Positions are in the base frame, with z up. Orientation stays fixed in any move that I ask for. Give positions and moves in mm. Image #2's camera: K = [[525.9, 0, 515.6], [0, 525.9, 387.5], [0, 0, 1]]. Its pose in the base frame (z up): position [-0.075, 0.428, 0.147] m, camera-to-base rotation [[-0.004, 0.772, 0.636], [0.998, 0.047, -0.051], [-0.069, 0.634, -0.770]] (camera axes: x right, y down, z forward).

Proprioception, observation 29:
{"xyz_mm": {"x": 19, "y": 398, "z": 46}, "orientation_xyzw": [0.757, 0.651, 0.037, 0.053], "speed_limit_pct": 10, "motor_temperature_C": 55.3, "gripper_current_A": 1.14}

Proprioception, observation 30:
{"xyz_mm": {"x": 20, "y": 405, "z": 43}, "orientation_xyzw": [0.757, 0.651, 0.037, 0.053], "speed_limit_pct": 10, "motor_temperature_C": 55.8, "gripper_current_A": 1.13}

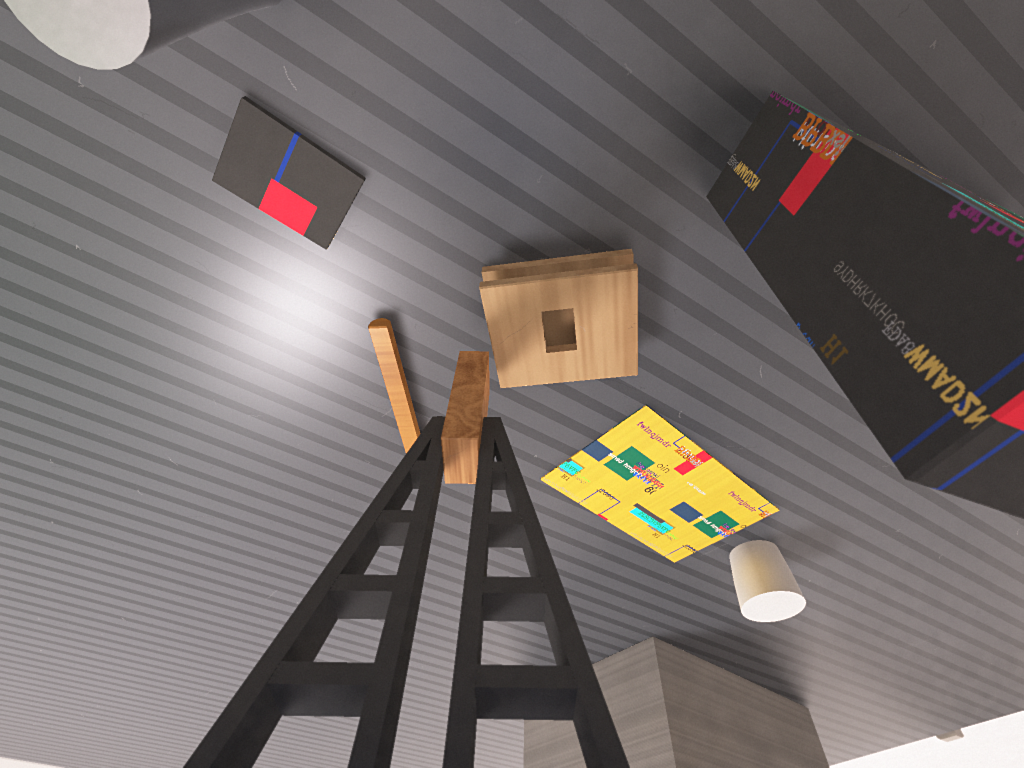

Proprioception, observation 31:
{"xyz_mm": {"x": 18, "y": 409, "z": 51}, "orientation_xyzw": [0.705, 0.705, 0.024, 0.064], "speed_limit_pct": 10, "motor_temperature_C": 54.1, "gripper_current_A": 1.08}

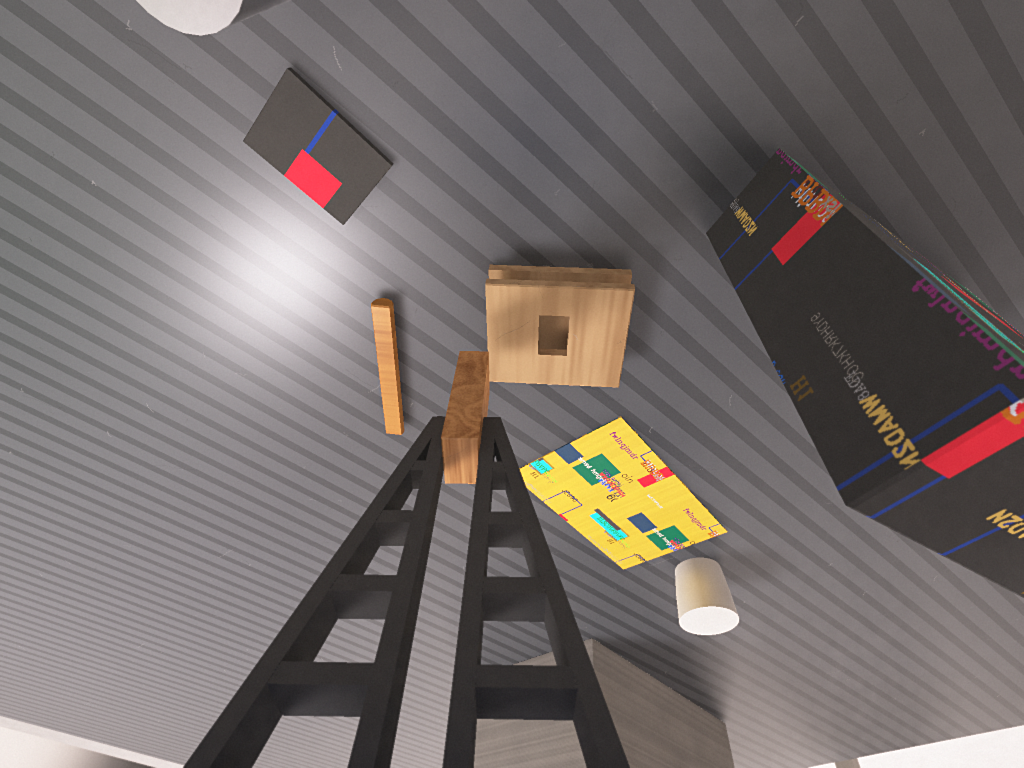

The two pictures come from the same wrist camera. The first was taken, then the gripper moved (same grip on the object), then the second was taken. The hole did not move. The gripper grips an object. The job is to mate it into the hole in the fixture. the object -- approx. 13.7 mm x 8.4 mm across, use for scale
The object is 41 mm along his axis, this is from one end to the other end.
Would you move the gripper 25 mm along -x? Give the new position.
{"x": -7, "y": 409, "z": 51}
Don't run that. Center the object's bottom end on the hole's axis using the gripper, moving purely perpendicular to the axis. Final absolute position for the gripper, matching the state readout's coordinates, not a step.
{"x": 12, "y": 432, "z": 51}
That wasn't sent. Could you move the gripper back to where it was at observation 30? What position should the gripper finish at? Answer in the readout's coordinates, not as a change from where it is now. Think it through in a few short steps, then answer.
Now at {"x": 18, "y": 409, "z": 51}
Move by {"x": 2, "y": -4, "z": -8}
x: 18 + 2 = 20
y: 409 - 4 = 405
z: 51 - 8 = 43
So: {"x": 20, "y": 405, "z": 43}
